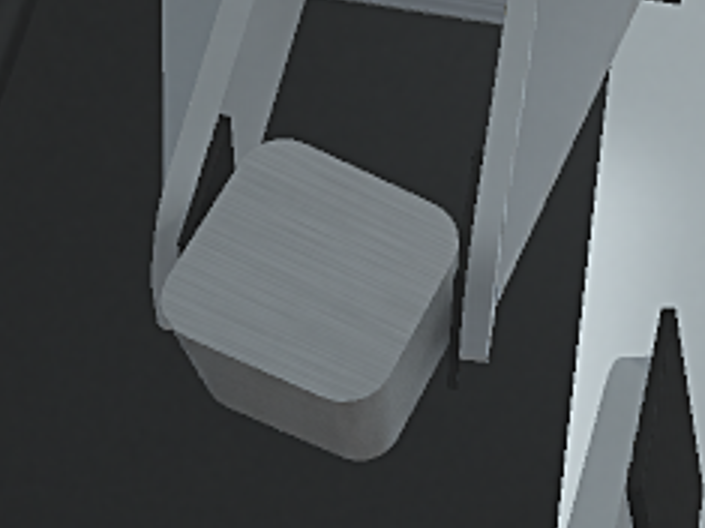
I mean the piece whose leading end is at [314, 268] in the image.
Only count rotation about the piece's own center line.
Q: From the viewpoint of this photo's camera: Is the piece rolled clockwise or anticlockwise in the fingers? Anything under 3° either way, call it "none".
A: Clockwise

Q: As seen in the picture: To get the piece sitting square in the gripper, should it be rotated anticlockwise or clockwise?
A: Anticlockwise
